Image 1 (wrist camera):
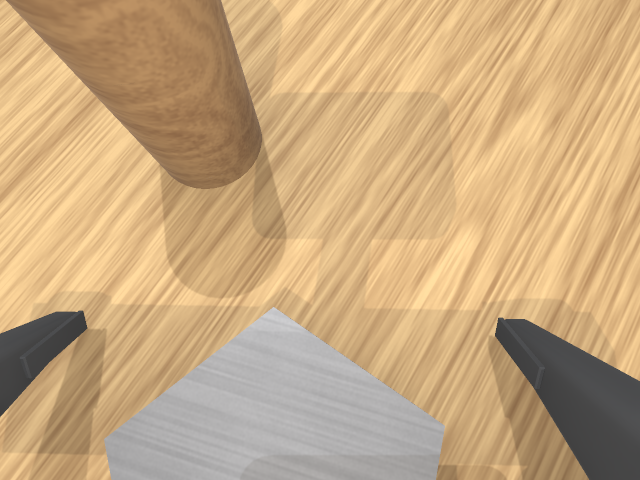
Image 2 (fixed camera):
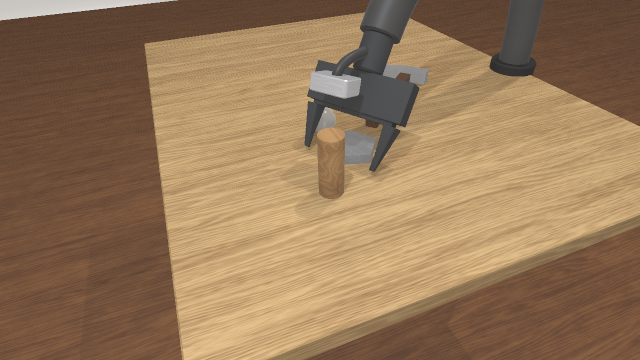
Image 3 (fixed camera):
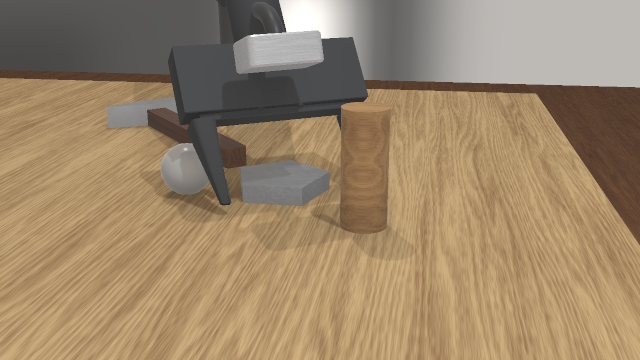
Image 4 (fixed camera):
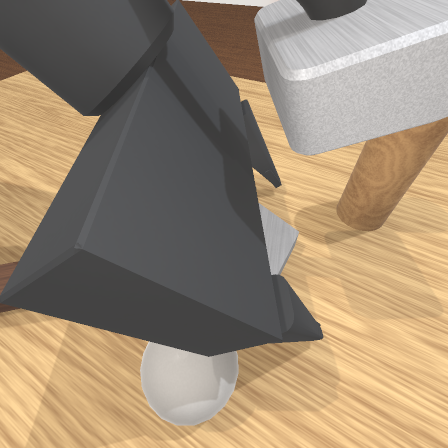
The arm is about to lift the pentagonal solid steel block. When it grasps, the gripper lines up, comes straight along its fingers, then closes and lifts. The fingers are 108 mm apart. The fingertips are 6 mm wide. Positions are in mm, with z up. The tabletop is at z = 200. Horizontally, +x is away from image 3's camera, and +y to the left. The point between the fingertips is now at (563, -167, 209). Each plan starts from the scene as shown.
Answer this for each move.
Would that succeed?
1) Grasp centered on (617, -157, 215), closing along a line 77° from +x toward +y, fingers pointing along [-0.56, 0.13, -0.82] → No.
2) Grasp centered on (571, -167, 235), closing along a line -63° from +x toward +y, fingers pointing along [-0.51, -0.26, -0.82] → No.
